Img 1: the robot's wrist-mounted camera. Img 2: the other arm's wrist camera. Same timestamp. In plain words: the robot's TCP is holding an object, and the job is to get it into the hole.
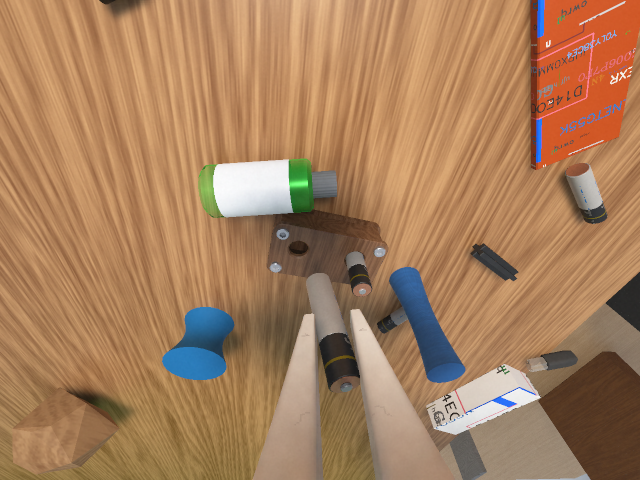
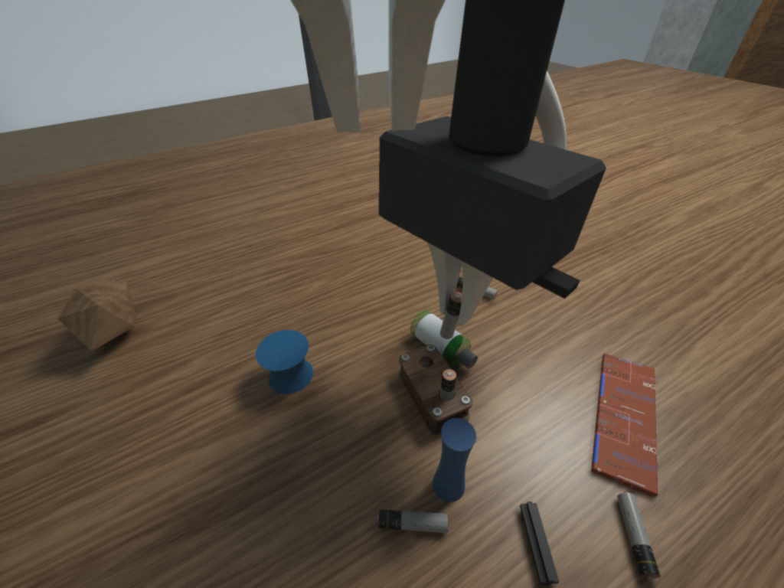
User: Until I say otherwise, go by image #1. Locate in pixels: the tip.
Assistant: [317, 281]

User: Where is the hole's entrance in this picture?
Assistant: [298, 249]

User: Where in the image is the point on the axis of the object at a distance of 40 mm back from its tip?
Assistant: [342, 371]

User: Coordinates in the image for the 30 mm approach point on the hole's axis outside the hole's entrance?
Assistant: [297, 288]

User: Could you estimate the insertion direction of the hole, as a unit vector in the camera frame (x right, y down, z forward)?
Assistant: [-0.05, -0.58, 0.81]

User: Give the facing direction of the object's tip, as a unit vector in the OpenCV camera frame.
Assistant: [-0.20, -0.58, 0.79]

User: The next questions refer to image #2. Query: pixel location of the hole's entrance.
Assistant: [426, 361]

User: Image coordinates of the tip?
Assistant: [446, 333]

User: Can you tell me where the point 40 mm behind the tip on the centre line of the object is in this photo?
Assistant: [456, 300]

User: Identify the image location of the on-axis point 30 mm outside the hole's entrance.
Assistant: [428, 337]

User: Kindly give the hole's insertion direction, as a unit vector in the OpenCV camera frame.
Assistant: [0.02, 0.74, 0.67]

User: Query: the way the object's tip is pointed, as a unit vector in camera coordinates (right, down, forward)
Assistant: [-0.06, 0.65, 0.76]

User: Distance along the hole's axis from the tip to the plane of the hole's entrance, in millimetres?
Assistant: 35.6 mm

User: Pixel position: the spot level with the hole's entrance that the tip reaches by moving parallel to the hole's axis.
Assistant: [443, 362]

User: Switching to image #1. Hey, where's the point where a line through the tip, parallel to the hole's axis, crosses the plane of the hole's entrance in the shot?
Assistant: [315, 234]

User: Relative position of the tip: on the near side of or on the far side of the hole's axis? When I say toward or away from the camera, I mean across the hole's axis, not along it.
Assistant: Near side

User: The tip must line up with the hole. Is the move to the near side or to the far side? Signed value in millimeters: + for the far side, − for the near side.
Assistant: +10.2

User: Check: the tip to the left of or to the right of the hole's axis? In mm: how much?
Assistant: Right, 9.2 mm

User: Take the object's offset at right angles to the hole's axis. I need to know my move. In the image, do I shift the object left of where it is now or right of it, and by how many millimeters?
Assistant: Left of it, 9.2 mm

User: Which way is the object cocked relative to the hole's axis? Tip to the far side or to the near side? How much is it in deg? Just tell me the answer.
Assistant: Near side, 1°

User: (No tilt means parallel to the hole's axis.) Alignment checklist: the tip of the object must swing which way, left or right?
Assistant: right
